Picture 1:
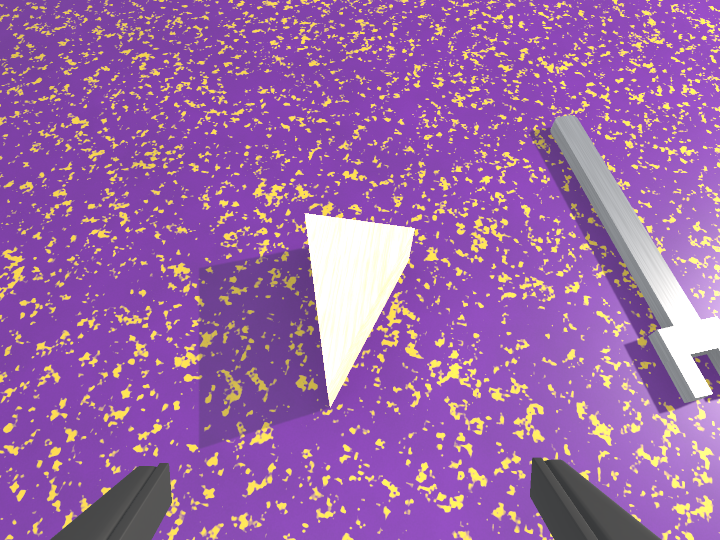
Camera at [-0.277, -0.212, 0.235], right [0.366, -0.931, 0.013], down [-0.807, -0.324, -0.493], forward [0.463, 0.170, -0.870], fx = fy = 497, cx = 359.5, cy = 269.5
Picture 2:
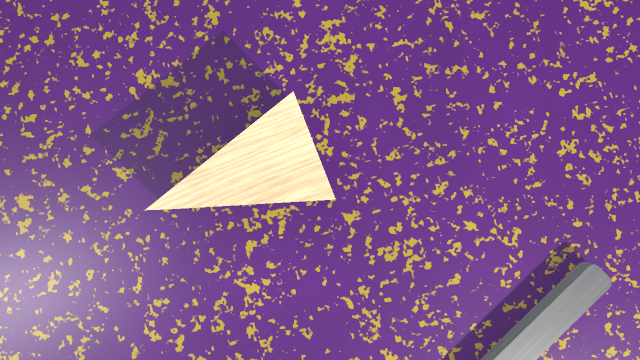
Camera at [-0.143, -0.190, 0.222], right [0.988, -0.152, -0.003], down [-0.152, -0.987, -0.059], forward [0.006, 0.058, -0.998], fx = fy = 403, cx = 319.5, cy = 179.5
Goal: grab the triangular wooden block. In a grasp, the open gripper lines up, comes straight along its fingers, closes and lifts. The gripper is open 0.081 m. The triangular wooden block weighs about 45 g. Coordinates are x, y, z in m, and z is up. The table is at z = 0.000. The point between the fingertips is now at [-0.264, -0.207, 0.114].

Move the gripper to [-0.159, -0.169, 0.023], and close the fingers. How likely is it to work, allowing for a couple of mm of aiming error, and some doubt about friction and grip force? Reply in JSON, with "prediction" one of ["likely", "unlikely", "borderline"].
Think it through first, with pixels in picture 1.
Open fingertips: [278, 262] and [441, 261]
Their height above the table: 0.023 m
Way in: clear.
The fingers overlap it by 0.016 m from their tips.
Width at the pads: 0.045 m
Once gripped, the pads press on it about 20° from head-on.
Weight: about 45 g
Center of mass: [350, 285]
The pads can hold that.
Answer: {"prediction": "likely"}

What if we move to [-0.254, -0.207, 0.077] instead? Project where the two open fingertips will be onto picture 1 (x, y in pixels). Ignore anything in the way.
[228, 466] and [497, 461]

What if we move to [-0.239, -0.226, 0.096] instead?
[303, 429] and [597, 425]

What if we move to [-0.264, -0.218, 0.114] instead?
[215, 502] and [580, 496]

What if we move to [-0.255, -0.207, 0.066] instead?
[234, 472] and [488, 468]
